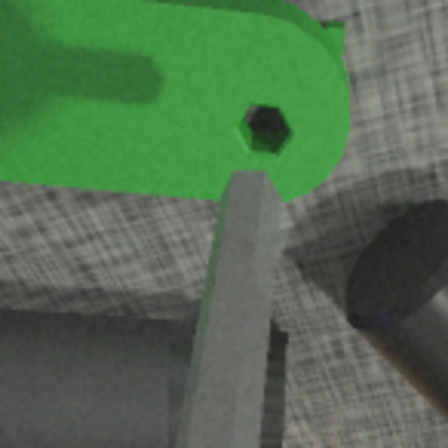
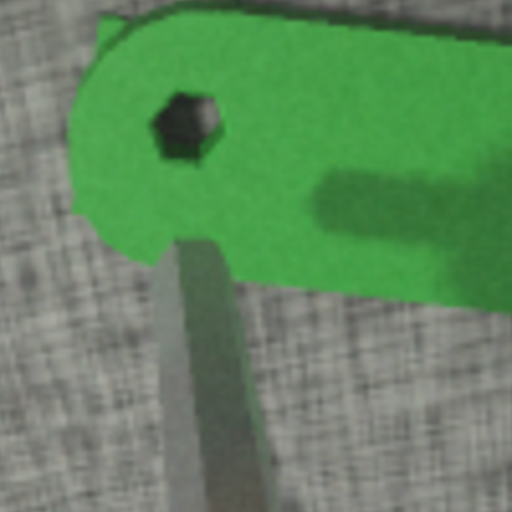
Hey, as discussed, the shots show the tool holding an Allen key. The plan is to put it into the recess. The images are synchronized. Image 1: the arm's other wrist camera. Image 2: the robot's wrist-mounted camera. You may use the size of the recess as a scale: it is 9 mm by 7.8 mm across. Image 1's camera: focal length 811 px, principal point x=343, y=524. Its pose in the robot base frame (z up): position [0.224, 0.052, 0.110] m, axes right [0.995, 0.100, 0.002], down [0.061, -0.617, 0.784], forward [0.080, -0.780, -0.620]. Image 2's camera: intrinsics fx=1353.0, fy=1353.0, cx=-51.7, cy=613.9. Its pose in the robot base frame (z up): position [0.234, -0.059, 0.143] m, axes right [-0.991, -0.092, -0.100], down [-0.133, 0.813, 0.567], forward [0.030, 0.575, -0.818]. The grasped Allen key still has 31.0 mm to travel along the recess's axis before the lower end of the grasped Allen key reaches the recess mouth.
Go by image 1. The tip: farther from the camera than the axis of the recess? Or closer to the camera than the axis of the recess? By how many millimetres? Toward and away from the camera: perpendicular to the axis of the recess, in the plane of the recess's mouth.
6.3 mm closer
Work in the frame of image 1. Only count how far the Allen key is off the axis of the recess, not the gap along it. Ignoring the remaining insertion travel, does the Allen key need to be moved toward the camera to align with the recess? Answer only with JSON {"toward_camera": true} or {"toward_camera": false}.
{"toward_camera": false}
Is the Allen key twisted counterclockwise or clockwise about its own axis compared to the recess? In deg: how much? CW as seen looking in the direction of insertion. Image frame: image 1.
5° counterclockwise
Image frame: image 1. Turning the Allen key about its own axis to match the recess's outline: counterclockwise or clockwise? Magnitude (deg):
5° clockwise
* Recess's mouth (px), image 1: x=263, y=131
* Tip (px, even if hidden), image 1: x=251, y=194
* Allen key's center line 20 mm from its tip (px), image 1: x=239, y=280
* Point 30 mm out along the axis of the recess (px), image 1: x=251, y=230
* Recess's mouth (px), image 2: x=189, y=129
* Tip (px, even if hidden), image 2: x=191, y=271
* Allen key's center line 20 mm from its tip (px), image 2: x=202, y=349
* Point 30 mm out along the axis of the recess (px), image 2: x=203, y=209
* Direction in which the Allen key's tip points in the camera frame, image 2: [0.10, -0.57, 0.82]
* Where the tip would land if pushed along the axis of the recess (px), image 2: x=179, y=181
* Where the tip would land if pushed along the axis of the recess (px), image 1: x=264, y=92
